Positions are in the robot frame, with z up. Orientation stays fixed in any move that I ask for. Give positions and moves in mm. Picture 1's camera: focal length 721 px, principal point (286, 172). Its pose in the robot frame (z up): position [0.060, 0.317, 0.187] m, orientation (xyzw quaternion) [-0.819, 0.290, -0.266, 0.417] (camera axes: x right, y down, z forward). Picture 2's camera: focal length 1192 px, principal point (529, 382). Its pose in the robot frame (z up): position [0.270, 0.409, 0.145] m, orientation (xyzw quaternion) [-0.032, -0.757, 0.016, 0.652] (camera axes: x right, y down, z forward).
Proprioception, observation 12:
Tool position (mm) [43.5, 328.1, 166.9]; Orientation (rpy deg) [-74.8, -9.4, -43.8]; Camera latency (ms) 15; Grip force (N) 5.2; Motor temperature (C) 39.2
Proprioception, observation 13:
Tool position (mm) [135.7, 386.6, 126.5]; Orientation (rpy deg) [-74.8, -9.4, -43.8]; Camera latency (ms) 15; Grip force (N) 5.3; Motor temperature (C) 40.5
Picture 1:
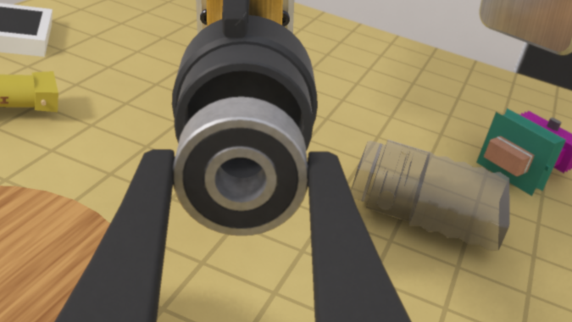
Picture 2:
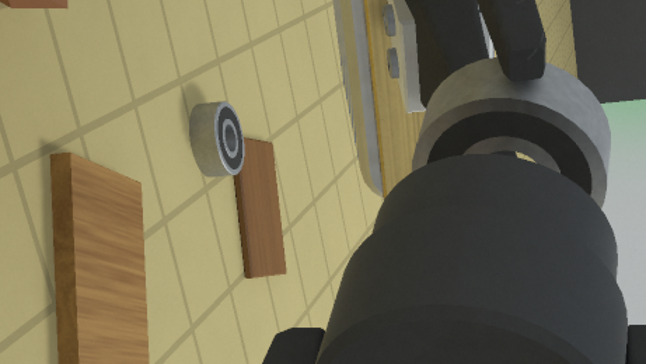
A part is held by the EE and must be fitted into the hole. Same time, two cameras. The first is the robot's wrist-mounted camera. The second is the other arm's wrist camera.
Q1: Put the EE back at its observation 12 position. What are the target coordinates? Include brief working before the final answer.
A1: Now at [135.7, 386.6, 126.5]
Move by [-92.2, -58.5, 40.4]
x: 135.7 - 92.2 = 43.5
y: 386.6 - 58.5 = 328.1
z: 126.5 + 40.4 = 166.9
So: [43.5, 328.1, 166.9]

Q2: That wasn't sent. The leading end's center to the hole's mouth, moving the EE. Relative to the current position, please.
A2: [8.2, 8.4, -0.6]
